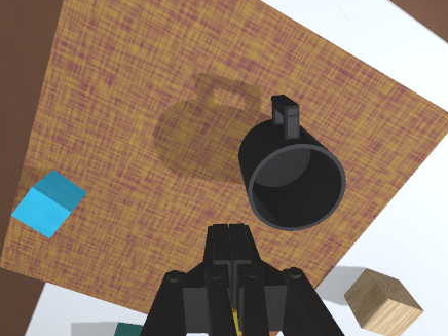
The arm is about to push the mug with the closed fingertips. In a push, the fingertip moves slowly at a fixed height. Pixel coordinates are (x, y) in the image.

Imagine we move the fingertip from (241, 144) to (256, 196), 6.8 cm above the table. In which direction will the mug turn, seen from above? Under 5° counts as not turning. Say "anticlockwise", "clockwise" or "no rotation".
anticlockwise
